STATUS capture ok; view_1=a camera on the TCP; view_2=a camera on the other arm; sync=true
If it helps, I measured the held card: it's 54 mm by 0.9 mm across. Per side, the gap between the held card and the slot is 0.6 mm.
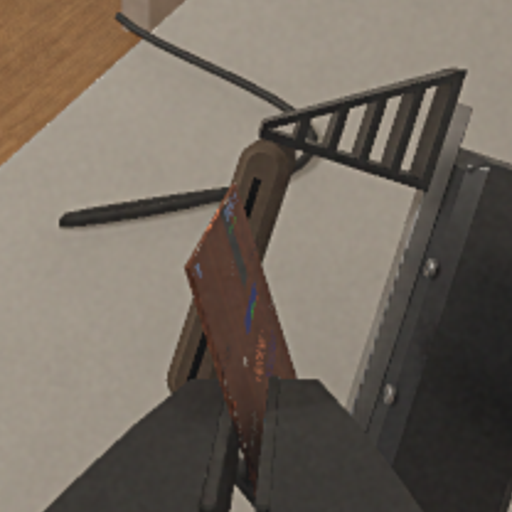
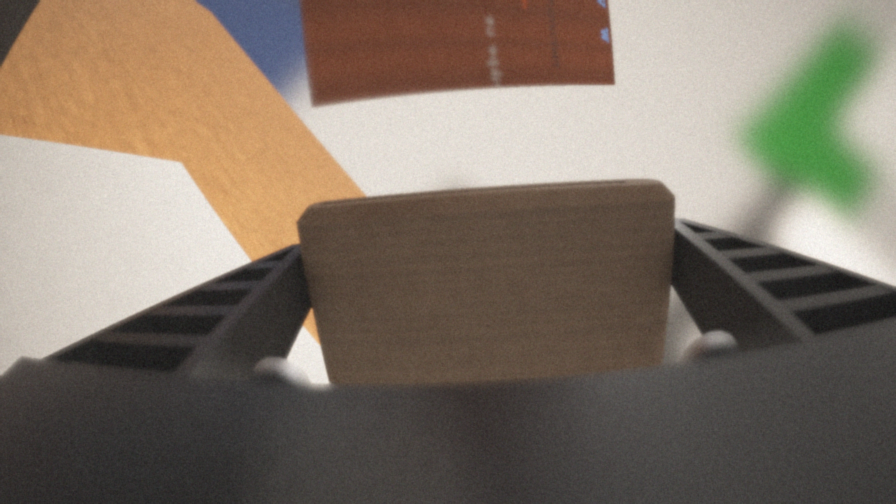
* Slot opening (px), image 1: (223, 283)
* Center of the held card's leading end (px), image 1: (268, 293)
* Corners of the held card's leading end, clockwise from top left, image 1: (234, 189), (237, 187), (303, 397), (299, 398)
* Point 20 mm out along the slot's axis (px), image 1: (210, 302)
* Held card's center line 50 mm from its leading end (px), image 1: (258, 365)
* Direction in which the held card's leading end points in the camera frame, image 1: [-0.03, 0.01, 1.00]
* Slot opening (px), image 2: (472, 190)
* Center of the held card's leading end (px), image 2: (499, 88)
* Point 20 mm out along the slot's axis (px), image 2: (462, 75)
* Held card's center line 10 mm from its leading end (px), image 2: (492, 20)
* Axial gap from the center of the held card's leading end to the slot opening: 16.4 mm
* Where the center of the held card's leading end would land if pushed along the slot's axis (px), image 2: (507, 200)
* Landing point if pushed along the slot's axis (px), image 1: (275, 277)
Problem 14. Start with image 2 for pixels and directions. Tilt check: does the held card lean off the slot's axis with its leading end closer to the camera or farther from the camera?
Farther
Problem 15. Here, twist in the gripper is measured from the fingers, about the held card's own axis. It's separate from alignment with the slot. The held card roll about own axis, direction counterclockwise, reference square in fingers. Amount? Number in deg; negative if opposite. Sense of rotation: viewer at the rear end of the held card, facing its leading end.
18
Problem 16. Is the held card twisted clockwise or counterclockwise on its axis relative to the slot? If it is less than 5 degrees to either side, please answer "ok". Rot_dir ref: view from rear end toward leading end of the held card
Counterclockwise
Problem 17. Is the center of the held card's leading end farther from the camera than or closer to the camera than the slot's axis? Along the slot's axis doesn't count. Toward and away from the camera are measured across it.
Closer
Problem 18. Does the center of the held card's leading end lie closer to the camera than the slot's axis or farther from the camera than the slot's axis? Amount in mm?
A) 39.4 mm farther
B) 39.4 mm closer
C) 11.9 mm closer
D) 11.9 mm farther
C
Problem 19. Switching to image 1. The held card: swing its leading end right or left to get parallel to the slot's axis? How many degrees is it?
Right, 3 degrees
